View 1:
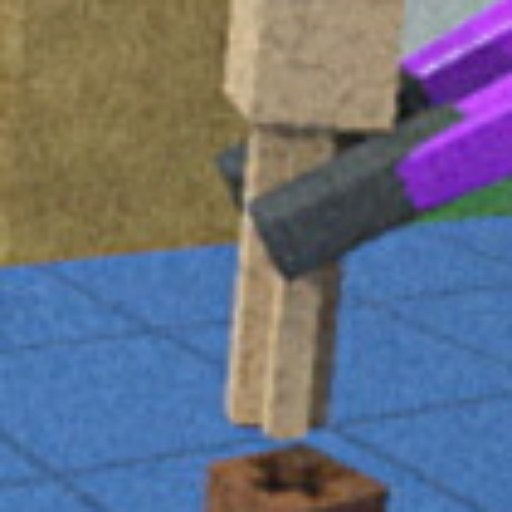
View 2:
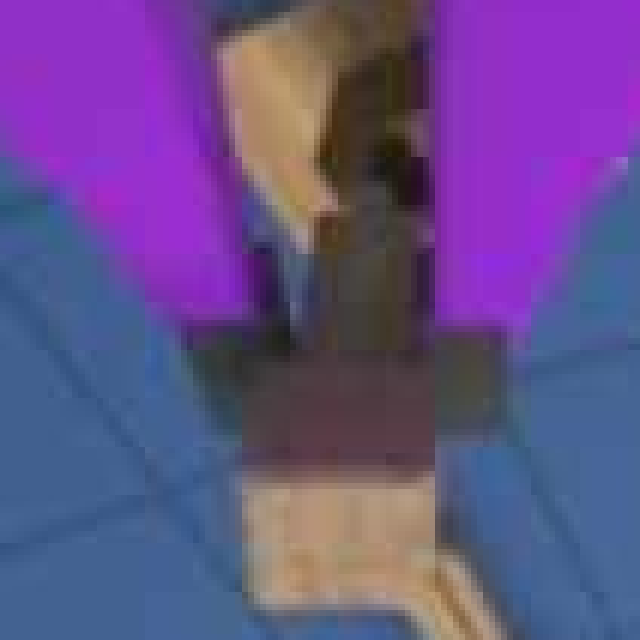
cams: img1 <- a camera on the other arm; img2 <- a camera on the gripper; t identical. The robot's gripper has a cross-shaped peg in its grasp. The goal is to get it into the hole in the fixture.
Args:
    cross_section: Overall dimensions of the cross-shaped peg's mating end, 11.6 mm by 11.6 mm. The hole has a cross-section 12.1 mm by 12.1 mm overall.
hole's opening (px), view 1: (297, 476)
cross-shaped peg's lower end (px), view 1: (275, 423)
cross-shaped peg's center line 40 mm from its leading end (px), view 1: (307, 94)
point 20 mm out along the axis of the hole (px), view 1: (311, 310)
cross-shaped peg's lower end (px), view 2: (371, 224)
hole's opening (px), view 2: (407, 185)
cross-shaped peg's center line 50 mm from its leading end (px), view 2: (341, 515)
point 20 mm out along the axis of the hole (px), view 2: (391, 279)
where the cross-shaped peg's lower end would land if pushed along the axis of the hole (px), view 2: (375, 201)
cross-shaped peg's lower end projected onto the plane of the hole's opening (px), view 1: (272, 464)
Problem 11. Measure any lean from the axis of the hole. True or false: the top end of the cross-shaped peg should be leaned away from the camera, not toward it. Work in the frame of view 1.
True
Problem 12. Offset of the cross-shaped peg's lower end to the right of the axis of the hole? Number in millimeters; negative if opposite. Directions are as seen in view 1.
-3.1
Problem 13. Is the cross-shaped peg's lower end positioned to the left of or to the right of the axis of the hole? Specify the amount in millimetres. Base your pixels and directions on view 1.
left, 3.1 mm
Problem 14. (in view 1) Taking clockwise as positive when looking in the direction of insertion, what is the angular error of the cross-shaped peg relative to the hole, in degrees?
28°
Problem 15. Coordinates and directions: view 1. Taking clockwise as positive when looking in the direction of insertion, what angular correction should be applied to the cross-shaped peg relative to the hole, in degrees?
-28°
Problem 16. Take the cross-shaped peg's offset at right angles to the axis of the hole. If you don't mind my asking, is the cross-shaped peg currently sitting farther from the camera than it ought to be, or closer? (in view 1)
farther
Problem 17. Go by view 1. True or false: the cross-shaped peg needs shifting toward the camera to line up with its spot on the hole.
True
